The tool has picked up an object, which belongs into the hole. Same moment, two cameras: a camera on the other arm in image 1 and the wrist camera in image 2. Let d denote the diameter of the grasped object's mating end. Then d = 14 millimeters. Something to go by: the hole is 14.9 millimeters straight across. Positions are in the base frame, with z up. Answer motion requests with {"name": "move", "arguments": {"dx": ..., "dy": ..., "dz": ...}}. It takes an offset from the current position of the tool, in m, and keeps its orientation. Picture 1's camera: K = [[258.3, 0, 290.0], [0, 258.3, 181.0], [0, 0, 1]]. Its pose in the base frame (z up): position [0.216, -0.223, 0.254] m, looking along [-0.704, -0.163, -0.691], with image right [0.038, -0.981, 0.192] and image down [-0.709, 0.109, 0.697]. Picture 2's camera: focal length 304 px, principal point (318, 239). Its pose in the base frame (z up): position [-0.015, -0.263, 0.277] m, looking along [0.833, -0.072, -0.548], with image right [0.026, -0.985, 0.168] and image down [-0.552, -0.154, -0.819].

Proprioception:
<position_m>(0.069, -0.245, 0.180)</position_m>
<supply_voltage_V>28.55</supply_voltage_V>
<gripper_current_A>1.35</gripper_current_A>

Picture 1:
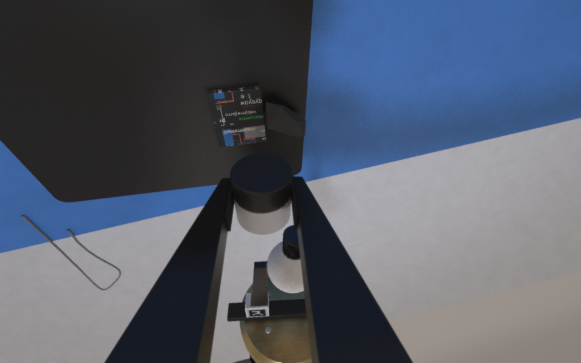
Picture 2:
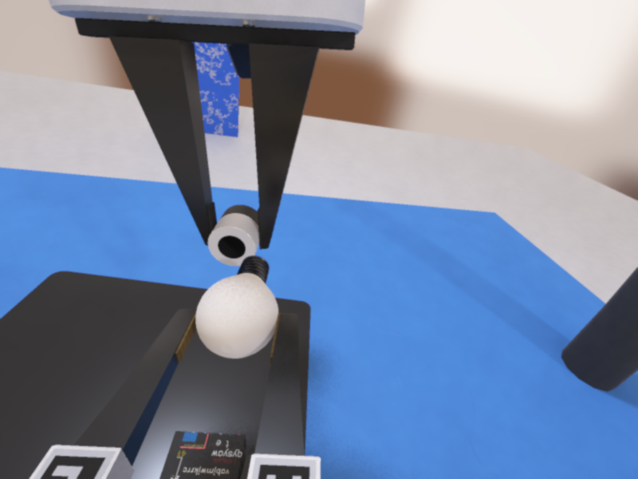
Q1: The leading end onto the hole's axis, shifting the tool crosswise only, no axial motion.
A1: {"name": "move", "arguments": {"dx": 0.000, "dy": 0.016, "dz": -0.003}}
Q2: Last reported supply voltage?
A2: 28.55 V
